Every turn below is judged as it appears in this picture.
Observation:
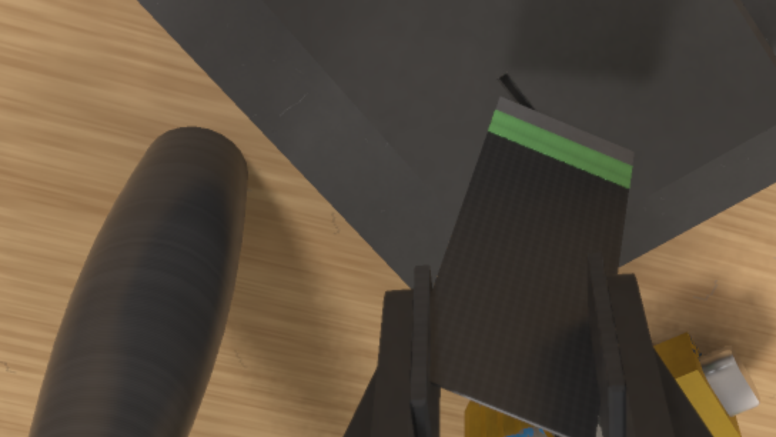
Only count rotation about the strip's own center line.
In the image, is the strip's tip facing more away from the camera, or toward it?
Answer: Away

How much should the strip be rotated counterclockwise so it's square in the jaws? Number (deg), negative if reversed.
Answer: 24

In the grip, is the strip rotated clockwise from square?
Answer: Yes
